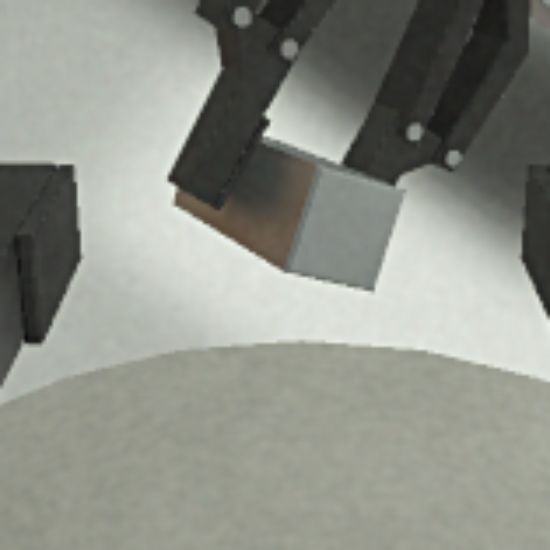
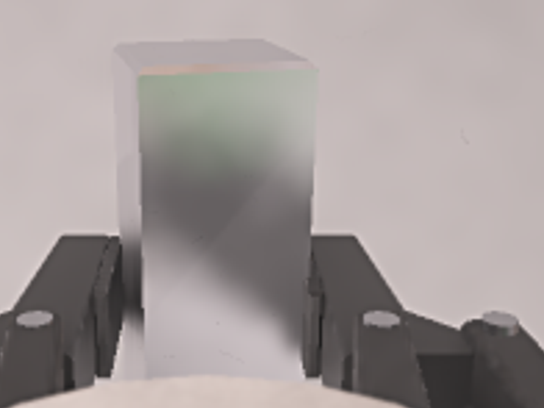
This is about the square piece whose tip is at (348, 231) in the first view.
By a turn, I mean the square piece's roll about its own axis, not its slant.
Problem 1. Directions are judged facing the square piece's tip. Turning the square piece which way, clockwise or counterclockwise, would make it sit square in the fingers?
Clockwise
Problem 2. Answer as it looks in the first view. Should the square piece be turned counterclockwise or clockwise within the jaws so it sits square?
Clockwise
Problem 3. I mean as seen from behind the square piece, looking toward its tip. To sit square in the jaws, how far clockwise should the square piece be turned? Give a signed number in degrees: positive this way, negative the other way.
-13
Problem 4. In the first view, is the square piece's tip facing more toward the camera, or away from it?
Toward
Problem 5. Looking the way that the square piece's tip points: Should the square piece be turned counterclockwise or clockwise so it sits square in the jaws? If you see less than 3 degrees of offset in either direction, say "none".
Counterclockwise
